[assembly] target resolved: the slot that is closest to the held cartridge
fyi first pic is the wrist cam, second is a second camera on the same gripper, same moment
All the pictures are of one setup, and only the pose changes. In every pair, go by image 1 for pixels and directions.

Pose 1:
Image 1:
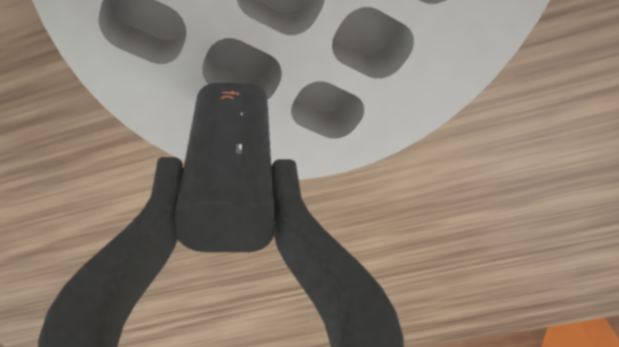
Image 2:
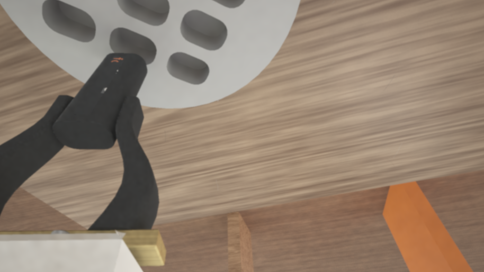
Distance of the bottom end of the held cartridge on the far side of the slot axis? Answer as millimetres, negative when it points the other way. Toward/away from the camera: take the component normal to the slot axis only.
+8

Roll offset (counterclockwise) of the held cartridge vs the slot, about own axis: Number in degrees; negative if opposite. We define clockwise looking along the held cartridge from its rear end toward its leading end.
+25

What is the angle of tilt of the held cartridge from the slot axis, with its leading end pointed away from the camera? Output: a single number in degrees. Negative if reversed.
+2

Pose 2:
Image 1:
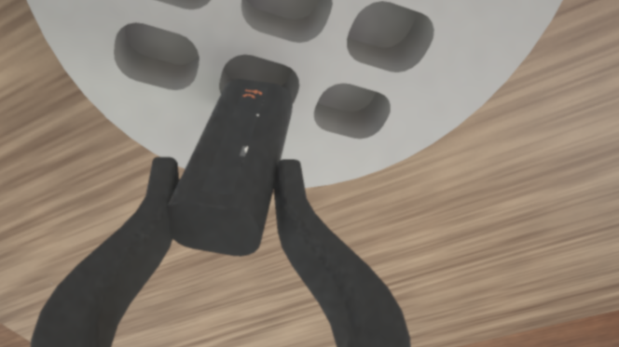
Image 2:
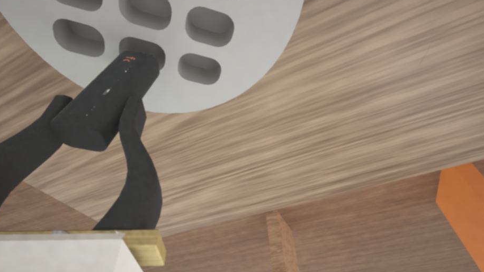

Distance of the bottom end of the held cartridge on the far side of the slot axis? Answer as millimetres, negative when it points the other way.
+3

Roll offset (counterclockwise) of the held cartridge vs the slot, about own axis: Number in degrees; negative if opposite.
+14

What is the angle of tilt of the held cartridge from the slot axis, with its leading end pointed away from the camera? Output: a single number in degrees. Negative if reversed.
+1

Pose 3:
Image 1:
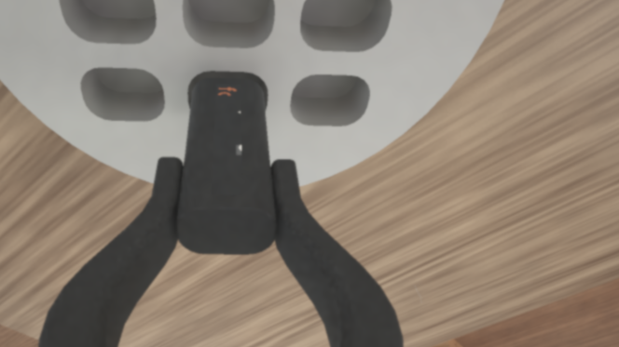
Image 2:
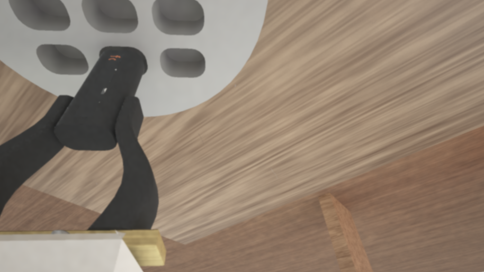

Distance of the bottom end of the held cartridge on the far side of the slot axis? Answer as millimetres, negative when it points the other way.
0

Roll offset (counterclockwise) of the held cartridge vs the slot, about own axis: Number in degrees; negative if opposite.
0

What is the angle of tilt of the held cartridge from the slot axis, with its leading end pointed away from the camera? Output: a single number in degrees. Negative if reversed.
0
